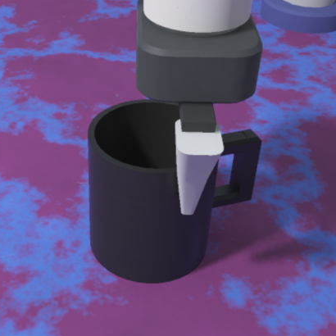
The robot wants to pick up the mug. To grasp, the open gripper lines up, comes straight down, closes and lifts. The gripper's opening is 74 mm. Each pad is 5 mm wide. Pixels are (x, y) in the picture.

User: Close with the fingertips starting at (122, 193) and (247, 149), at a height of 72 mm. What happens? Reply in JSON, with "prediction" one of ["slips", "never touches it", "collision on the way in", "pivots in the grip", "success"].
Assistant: {"prediction": "slips"}
